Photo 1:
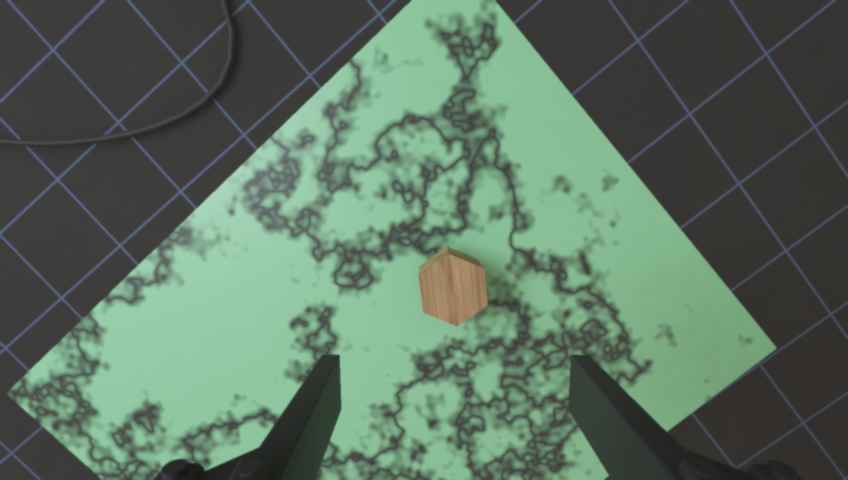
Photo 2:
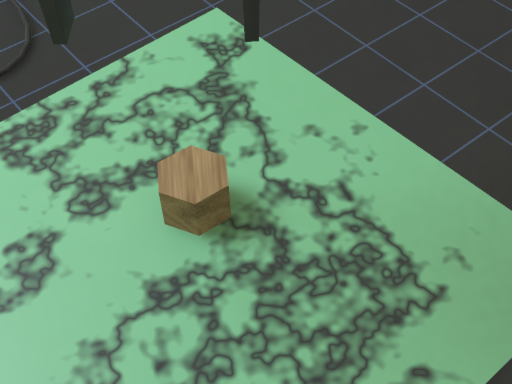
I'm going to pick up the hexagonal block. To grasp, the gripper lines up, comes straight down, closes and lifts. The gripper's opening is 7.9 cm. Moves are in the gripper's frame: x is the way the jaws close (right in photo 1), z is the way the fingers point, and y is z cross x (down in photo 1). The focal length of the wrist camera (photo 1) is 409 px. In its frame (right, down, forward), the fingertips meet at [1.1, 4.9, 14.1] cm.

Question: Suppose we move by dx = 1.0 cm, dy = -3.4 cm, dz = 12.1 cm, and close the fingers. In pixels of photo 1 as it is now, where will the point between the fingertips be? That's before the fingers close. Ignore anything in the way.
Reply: [458, 237]

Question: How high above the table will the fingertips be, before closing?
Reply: 1.0 cm

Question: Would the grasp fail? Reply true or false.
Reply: true
